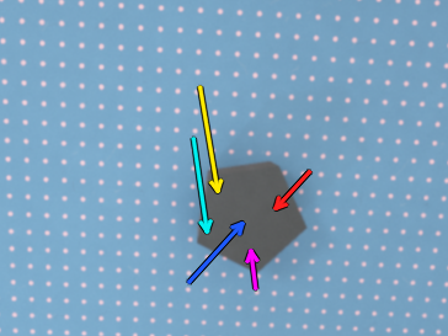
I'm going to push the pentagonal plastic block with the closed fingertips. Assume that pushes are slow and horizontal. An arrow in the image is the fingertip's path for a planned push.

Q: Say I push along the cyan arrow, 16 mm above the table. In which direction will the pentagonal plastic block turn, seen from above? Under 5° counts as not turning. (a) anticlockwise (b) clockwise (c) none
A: a
